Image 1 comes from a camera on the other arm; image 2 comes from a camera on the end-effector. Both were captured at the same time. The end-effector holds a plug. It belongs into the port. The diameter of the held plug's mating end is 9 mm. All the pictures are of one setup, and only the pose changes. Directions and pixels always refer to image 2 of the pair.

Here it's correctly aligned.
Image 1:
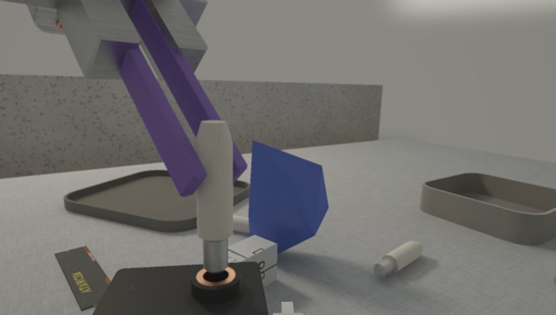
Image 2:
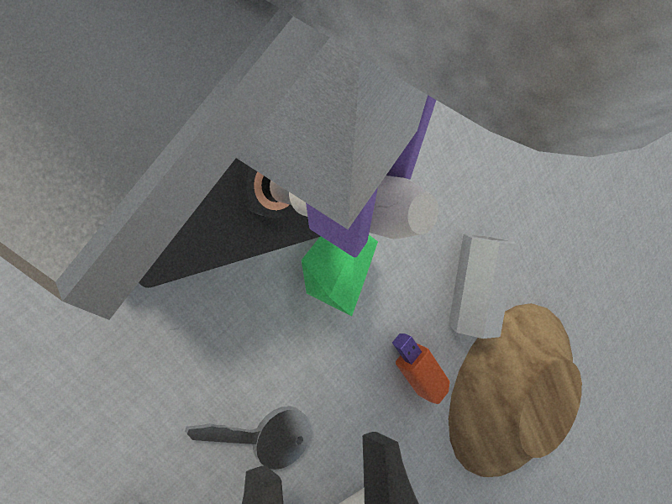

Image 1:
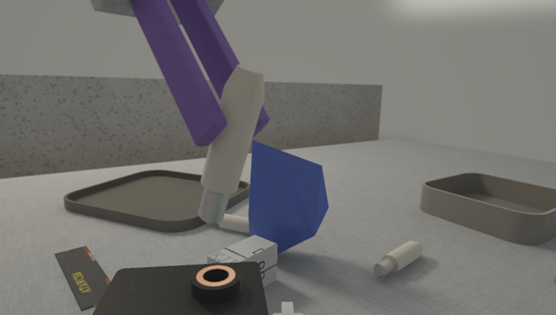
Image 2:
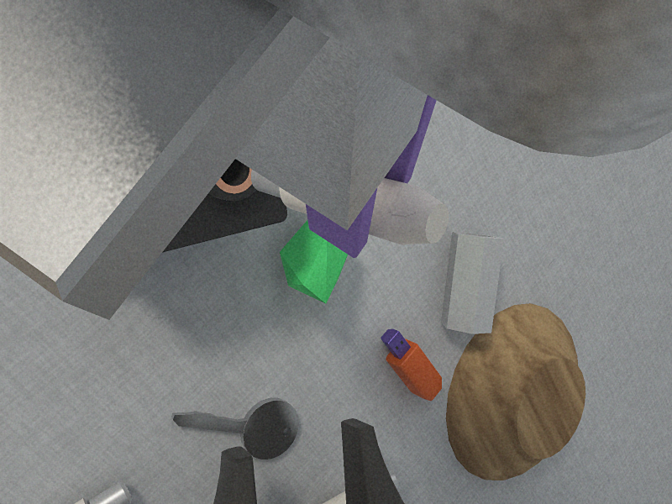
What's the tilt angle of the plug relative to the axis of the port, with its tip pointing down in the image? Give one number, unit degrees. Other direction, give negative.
-8
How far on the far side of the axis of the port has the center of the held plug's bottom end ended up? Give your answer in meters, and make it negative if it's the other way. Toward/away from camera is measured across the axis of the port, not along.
-0.0016
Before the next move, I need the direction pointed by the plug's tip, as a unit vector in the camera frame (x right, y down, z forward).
[-0.73, -0.27, 0.62]

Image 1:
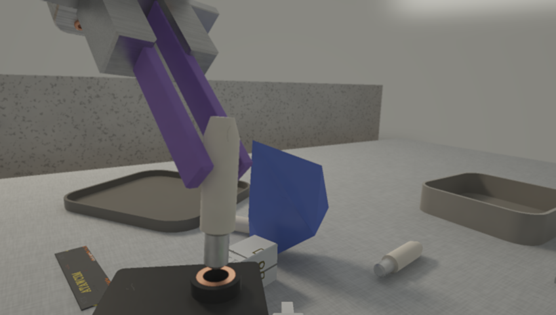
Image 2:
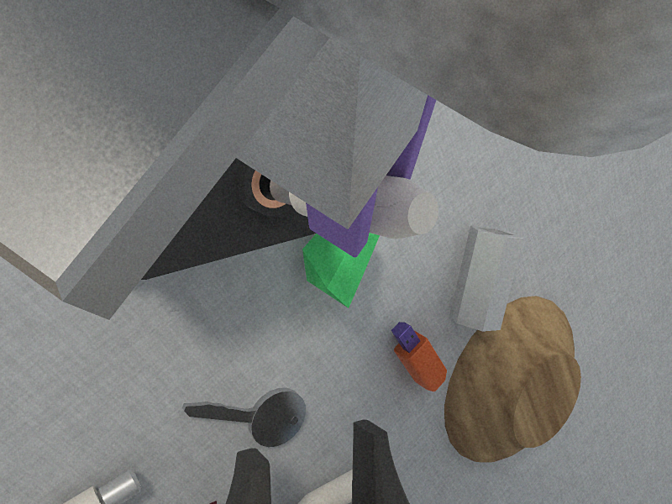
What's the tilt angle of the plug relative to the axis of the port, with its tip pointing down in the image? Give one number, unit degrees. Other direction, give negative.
5
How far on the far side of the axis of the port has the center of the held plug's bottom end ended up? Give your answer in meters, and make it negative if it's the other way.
0.0000
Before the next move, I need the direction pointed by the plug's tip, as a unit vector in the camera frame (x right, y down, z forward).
[-0.58, -0.19, 0.79]

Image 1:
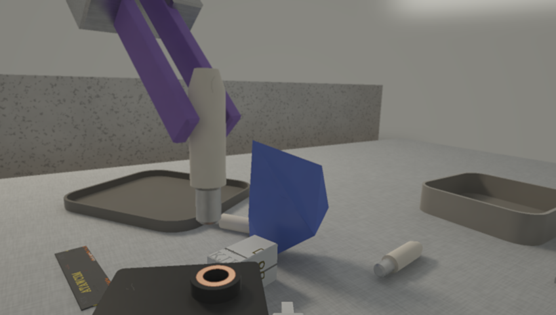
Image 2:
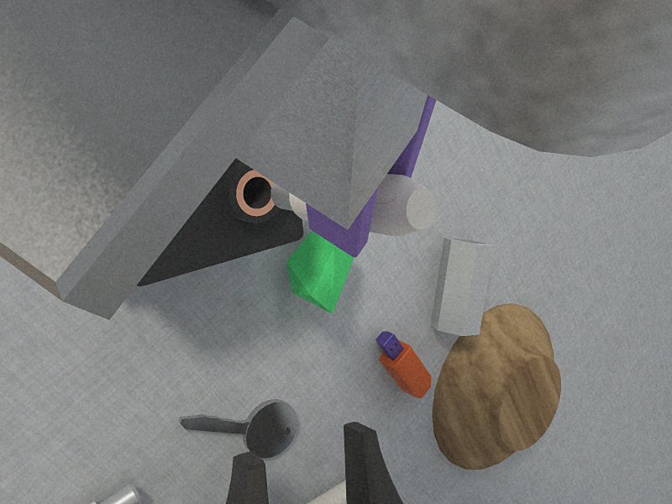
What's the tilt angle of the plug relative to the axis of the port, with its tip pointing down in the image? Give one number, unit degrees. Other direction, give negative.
2
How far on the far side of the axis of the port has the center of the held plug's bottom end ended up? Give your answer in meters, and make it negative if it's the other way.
-0.0033
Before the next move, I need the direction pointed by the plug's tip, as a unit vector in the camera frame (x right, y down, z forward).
[-0.57, -0.14, 0.81]
